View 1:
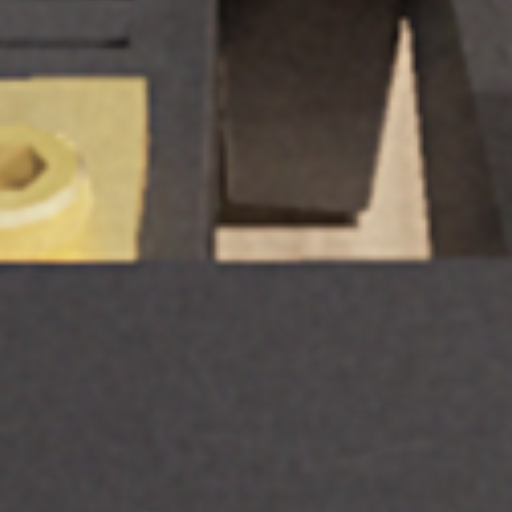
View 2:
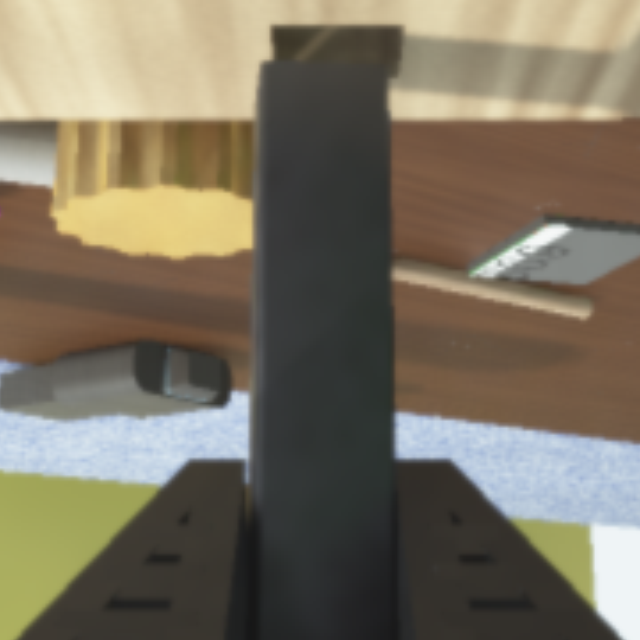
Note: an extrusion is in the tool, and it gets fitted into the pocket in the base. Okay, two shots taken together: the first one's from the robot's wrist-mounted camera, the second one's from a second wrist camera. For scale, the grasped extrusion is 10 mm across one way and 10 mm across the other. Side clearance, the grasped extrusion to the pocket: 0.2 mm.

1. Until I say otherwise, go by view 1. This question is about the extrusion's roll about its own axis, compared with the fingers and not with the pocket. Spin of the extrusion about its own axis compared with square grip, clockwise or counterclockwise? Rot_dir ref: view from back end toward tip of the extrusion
Clockwise

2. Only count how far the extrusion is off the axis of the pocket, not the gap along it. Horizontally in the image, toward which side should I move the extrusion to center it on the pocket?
The left.

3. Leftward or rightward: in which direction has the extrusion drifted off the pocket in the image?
Rightward

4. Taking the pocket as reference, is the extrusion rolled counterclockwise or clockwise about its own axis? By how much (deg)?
Clockwise, 5.4°

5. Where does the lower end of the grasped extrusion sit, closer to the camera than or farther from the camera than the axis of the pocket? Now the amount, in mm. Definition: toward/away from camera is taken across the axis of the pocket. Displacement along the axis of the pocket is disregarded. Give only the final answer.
Farther, 1 mm
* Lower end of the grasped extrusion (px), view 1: (304, 137)
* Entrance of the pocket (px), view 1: (284, 157)
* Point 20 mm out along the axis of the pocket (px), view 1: (287, 73)
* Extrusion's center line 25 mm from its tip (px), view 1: (311, 23)
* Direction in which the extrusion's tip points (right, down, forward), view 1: [0.03, 0.39, 0.92]
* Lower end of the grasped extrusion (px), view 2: (319, 87)
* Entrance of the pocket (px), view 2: (336, 52)
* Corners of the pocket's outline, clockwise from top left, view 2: (269, 24), (405, 24), (398, 78), (273, 78)
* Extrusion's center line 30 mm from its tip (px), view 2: (319, 469)
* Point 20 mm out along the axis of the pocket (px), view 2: (337, 296)
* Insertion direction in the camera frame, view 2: [0.00, -0.94, 0.33]
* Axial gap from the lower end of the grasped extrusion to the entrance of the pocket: 3 mm
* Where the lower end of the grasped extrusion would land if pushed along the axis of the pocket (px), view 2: (319, 56)
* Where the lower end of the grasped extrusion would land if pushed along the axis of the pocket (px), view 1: (303, 148)
